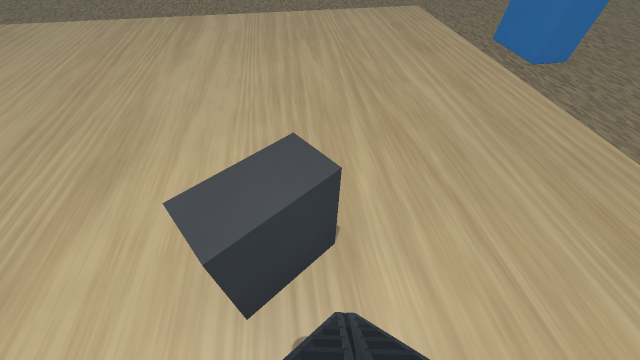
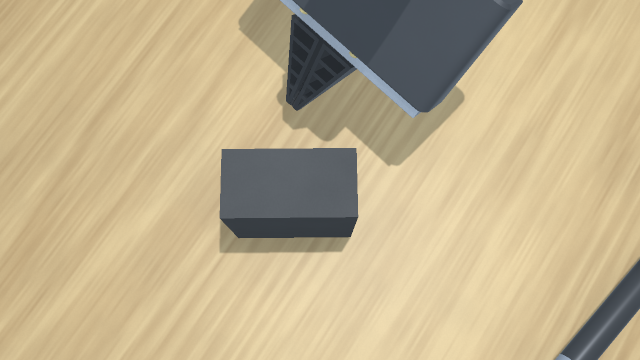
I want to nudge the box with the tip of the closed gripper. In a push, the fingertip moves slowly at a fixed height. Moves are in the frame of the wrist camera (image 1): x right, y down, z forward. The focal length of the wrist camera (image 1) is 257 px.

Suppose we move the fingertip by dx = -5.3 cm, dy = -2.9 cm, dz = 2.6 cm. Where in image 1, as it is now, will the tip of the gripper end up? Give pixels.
(240, 235)

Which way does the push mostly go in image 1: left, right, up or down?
left

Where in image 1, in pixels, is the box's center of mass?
(269, 228)

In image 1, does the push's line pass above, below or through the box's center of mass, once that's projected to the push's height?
Below it

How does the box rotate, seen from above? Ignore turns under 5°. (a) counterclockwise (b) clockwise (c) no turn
b

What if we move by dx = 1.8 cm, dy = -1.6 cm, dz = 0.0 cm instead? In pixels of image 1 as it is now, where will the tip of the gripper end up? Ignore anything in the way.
(386, 280)

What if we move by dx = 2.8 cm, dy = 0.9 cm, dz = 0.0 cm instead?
(410, 338)

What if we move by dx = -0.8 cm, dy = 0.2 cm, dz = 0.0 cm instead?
(326, 322)

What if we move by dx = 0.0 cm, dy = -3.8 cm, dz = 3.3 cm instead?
(339, 218)

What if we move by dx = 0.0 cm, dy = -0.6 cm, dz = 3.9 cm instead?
(338, 272)
